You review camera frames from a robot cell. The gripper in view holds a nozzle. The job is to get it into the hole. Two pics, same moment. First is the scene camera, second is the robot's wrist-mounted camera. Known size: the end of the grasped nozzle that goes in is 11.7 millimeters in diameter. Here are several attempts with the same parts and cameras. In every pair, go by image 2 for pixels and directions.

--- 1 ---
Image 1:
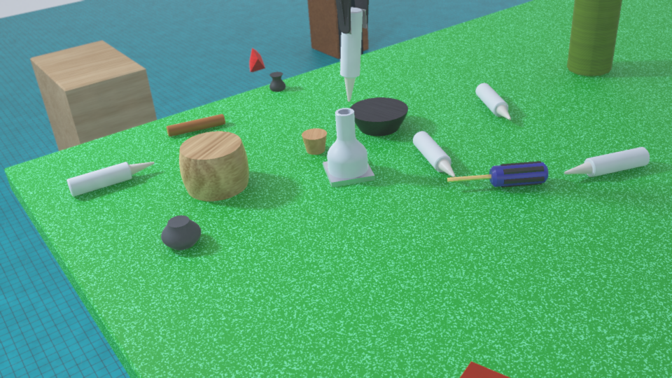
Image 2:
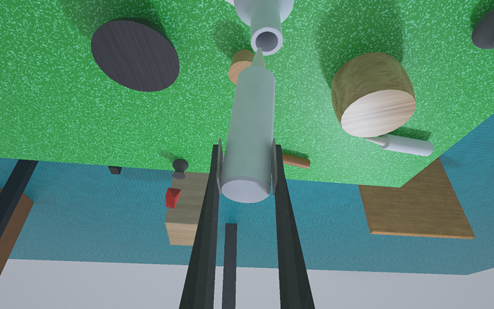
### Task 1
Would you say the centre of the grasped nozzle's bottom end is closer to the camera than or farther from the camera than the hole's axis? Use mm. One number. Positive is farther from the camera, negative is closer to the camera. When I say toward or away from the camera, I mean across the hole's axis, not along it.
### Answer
-3
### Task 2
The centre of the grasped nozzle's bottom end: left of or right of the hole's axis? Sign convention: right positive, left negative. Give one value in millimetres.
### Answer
-4
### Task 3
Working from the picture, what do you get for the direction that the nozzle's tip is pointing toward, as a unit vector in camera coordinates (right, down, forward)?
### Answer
[0.09, -0.80, 0.59]

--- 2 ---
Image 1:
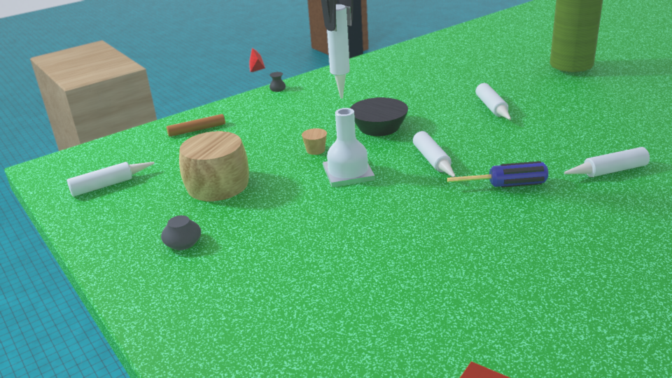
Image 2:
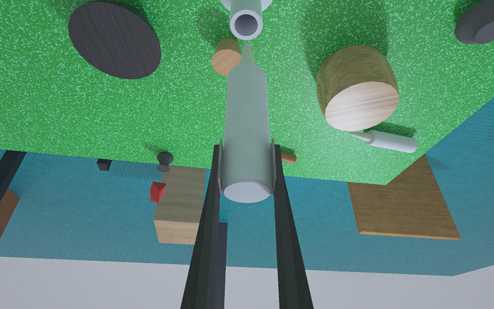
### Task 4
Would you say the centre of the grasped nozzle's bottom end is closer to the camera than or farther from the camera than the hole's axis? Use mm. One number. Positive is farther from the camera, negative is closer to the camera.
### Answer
2
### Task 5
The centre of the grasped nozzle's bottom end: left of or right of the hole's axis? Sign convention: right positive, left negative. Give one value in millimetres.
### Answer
1
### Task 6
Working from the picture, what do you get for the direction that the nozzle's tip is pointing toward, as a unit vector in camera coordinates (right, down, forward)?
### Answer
[0.00, -0.82, 0.57]
